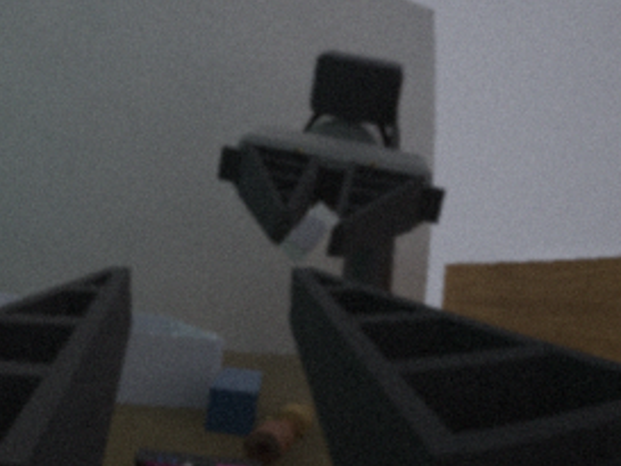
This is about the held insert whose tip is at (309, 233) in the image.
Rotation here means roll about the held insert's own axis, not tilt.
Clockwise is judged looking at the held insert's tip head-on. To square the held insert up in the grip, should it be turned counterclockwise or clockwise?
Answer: counterclockwise
